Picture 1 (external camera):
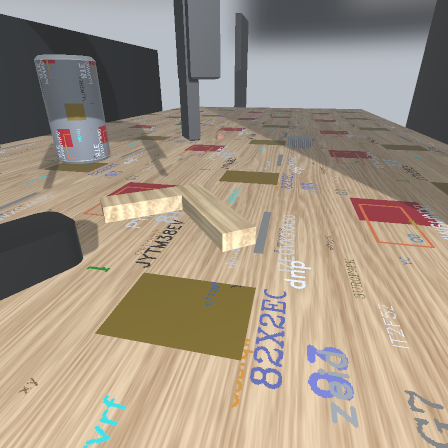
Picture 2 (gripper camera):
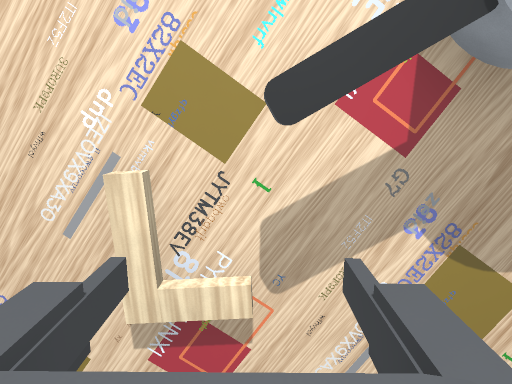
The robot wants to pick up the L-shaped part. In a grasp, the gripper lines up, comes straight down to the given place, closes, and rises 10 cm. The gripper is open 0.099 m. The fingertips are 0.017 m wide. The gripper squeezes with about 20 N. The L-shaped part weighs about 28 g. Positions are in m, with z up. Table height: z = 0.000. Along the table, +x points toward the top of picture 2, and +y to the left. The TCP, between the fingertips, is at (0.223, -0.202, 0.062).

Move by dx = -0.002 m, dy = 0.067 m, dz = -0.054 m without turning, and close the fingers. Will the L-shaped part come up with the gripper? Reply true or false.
true

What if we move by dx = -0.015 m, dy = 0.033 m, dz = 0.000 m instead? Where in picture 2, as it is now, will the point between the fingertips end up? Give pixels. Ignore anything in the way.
(166, 302)

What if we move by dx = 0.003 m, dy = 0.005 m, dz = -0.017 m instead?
(227, 252)
